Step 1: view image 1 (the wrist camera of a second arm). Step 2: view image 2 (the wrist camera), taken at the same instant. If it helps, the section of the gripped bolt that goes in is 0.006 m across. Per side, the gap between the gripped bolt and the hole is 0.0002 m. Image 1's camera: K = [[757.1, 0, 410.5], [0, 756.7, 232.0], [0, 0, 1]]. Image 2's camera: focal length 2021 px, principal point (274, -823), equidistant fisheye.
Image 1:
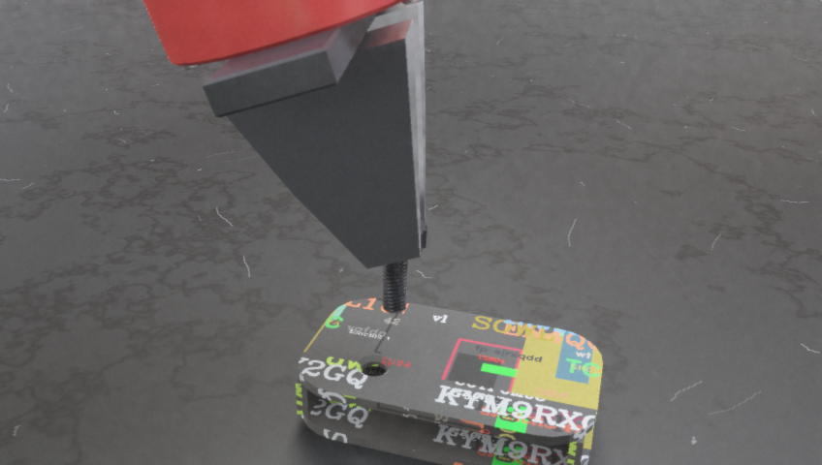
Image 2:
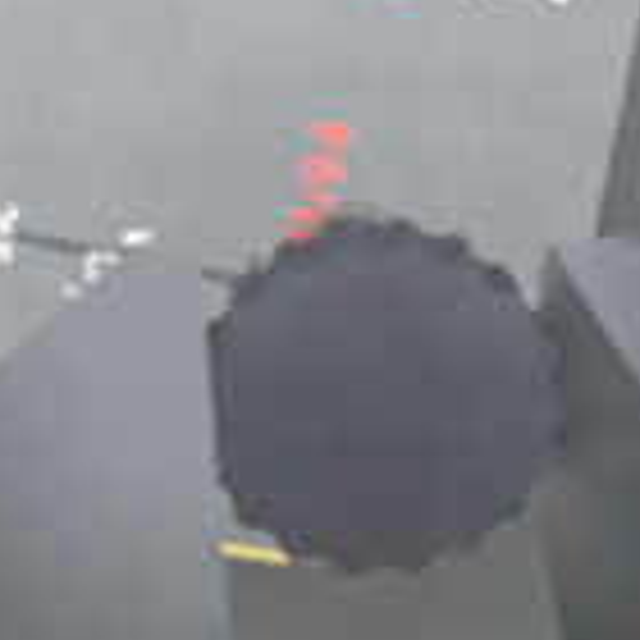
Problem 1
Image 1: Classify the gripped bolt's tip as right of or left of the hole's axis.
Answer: right

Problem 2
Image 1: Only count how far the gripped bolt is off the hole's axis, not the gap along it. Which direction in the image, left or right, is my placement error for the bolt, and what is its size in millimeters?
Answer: Right, 5 mm

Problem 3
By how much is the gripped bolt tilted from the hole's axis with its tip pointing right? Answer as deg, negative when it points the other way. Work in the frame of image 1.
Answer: 0

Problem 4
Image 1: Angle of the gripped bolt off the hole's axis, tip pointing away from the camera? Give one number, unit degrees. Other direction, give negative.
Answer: -2
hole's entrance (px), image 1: (373, 365)
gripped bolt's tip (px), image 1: (394, 307)
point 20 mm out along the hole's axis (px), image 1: (373, 297)
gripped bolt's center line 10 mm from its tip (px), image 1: (395, 271)
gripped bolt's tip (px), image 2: (355, 270)
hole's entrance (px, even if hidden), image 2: (353, 272)
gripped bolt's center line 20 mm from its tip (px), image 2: (377, 401)
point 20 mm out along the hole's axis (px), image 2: (386, 381)
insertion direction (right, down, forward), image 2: [-0.04, 0.26, 0.96]
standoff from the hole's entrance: 17 mm
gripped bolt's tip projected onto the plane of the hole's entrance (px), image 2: (332, 193)
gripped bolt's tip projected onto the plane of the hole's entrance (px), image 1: (393, 363)
